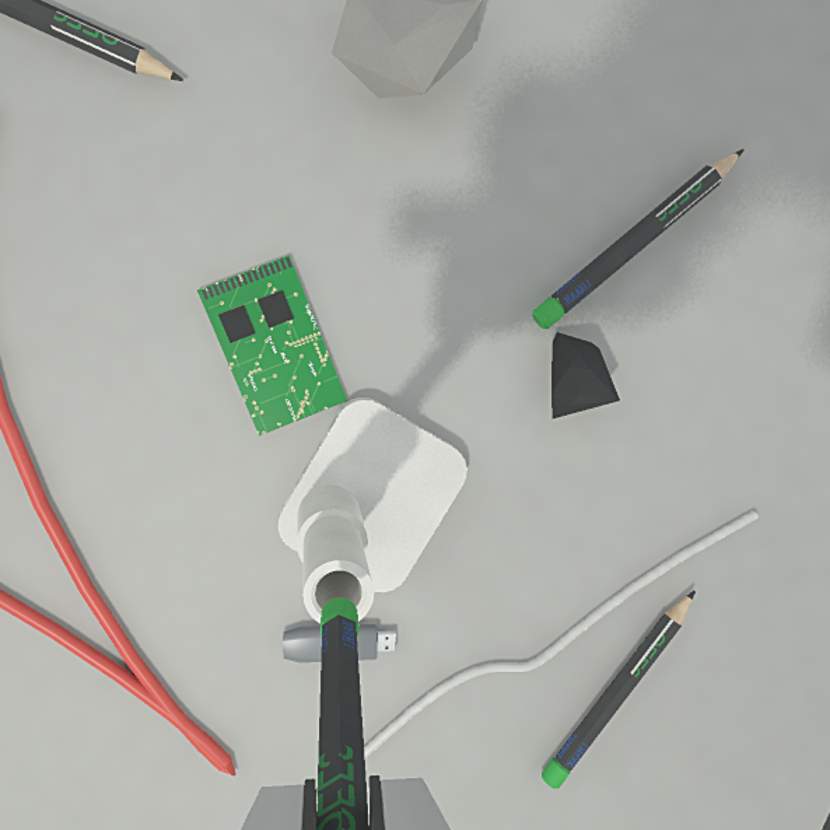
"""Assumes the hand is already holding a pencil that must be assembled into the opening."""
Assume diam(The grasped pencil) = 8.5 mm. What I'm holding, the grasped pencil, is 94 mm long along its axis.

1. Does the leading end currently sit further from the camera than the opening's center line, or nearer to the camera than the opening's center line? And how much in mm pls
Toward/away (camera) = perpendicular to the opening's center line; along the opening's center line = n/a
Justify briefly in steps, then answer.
Leading end at [339, 612], opening at [338, 594]
Gap along the axis ≈ 15.8 mm
Pushed straight in, it lands at [336, 587]
Its miss has a component of 6.9 px nearer to the camera
Scale that way ≈ 3.77 px/mm
Offset = 6.9 / 3.77 = 1.8 mm
=> Nearer, 1.8 mm
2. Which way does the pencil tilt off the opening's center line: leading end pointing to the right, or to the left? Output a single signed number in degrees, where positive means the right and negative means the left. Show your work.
Leading end at [339, 612]
50 mm back along its center line: [341, 749]
If it were straight, that would be at [353, 732]
The difference has a component of 13.7 px to the left
At about 6.08 px/mm, that's 13.7 / 6.08 = 2.3 mm
Its rear end leans asin(2.3 / 50) = 3° that way, so its leading end points to the right
=> 3
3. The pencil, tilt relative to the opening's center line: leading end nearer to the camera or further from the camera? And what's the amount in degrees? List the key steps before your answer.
Leading end at [339, 612]
50 mm back along its center line: [341, 749]
If it were straight, that would be at [353, 732]
The difference has a component of 15.2 px further from the camera
At about 5.54 px/mm, that's 15.2 / 5.54 = 2.7 mm
Its rear end leans asin(2.7 / 50) = 3° that way, so its leading end points nearer to the camera
=> Nearer, 3 degrees
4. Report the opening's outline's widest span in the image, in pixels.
48 px
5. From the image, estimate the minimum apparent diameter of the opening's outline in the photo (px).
44 px
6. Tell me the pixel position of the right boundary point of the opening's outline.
[362, 590]
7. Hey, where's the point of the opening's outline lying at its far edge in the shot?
[341, 616]
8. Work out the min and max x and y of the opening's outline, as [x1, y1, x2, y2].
[315, 571, 362, 616]
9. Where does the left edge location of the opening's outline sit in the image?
[315, 597]
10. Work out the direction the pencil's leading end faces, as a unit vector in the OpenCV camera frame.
[-0.08, -0.21, 0.97]
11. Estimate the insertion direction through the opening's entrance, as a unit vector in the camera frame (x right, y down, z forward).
[-0.12, -0.15, 0.98]
